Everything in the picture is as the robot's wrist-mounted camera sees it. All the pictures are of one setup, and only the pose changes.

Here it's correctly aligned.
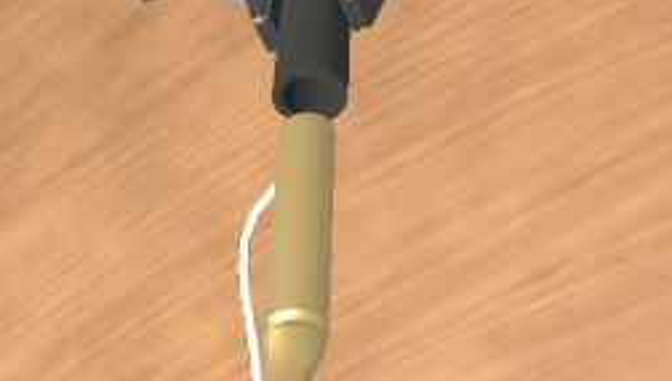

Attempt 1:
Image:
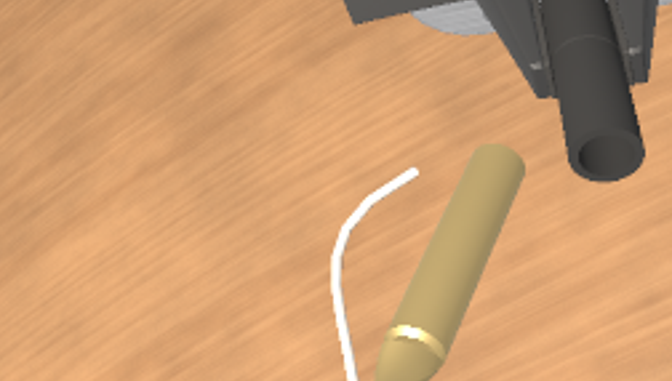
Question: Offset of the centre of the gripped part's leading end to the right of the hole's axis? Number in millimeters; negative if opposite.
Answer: -16.6

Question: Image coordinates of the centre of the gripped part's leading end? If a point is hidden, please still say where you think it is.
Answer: [500, 161]

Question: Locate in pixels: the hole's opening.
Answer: [606, 155]

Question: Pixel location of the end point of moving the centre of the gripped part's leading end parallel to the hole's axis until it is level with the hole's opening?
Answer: [499, 153]

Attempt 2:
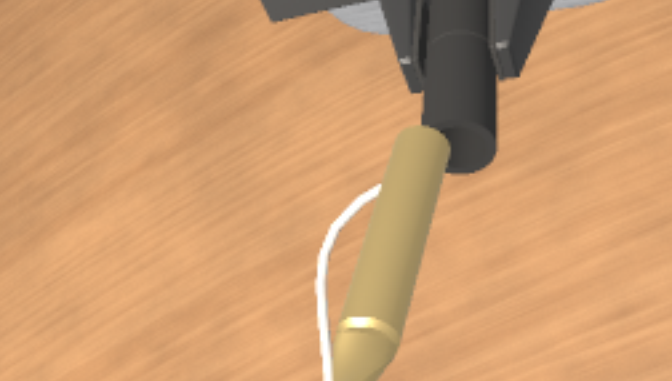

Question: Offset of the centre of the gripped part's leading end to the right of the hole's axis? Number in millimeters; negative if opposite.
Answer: -5.4

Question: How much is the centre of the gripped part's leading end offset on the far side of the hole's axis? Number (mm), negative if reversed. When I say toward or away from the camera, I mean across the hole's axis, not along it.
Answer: -2.6

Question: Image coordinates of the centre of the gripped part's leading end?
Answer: [423, 143]

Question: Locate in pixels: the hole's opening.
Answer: [458, 147]

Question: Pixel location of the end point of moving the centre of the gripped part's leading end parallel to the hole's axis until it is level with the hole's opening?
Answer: [424, 133]

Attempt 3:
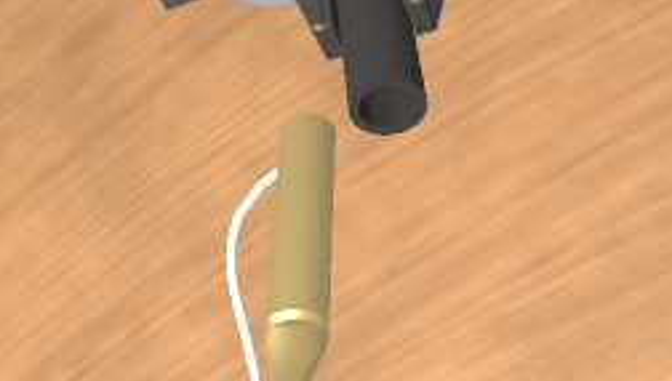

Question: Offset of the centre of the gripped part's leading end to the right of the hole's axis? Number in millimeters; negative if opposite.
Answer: -12.6

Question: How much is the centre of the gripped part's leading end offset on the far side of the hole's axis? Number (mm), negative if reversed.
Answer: 2.2

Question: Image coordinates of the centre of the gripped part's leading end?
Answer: [307, 129]

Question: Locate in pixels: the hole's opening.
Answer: [387, 107]

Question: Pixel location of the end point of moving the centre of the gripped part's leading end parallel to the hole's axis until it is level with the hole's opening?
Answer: [307, 126]

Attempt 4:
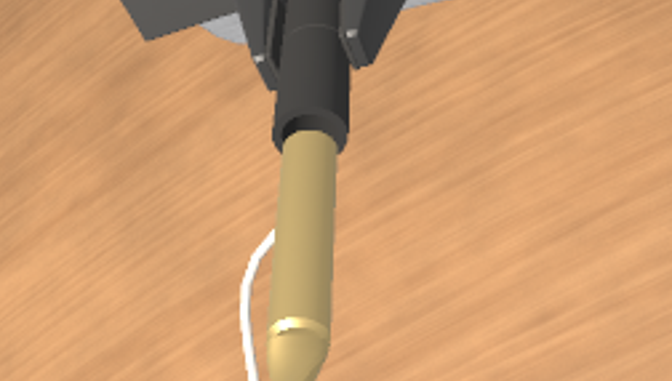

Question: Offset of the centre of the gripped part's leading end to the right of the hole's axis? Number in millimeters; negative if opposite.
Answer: 0.1

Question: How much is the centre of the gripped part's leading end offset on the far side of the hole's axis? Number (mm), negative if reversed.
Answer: 0.0

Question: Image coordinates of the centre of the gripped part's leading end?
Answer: [310, 147]

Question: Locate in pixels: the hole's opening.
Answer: [310, 135]

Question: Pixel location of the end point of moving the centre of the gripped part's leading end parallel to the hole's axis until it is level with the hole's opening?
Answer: [311, 135]
